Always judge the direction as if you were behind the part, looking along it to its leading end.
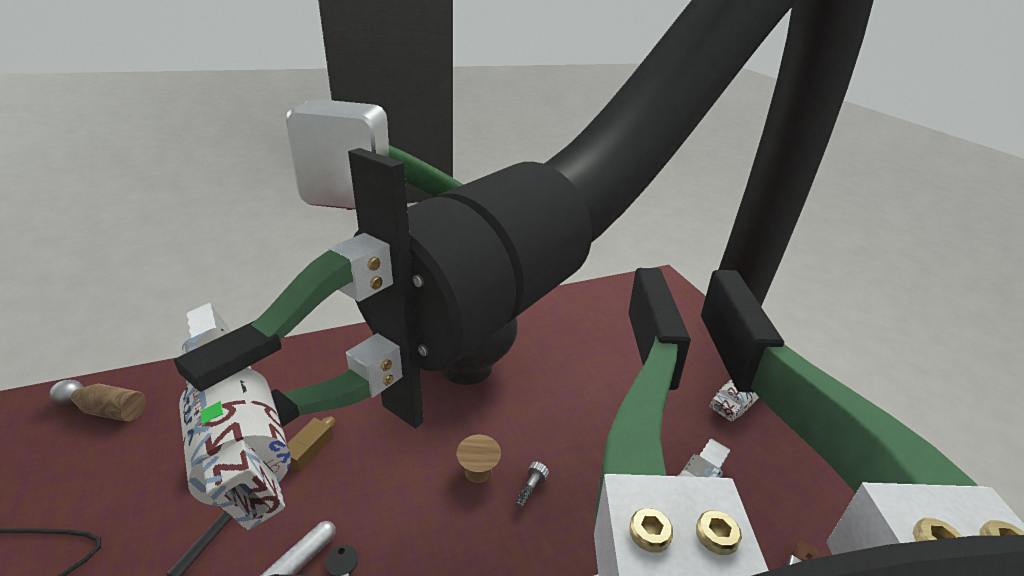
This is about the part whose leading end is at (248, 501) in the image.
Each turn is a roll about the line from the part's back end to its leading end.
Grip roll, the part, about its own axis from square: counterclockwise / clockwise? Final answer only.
clockwise
